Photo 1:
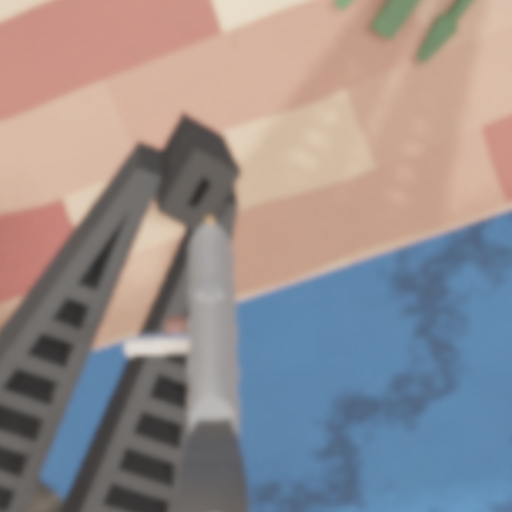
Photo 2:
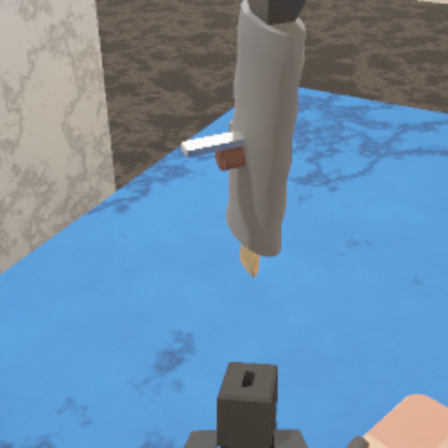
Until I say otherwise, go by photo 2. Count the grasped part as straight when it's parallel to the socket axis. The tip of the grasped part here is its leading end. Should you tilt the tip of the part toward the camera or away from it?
toward
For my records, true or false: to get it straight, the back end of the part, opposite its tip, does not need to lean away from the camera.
False
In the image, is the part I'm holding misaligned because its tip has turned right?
No
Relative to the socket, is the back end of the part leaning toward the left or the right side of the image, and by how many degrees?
Toward the right side, 4 degrees
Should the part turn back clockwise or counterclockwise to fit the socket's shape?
clockwise
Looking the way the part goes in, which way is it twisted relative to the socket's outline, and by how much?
Counterclockwise, 35°
